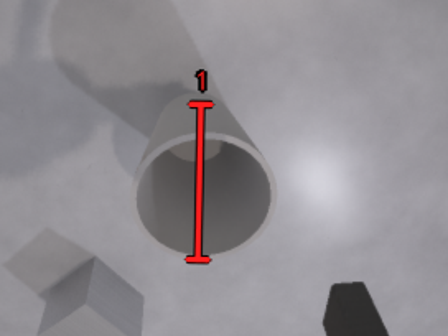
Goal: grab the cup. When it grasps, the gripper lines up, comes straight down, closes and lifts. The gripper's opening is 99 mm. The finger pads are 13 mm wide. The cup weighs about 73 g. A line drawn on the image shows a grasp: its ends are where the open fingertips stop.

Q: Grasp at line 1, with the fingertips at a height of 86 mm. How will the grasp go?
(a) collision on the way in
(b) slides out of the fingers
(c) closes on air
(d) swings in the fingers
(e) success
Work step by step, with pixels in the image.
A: Open fingertips: (197, 259) and (200, 104)
Way in: clear.
The fingers overlap it by 15 mm from their tips.
Width at the pads: 77 mm
Once gripped, the pads press on it head-on.
Weight: about 73 g
Center of mass: (199, 158), 4 mm horizontally from the middle of where it's gripped
The pads can hold that.
Answer: e
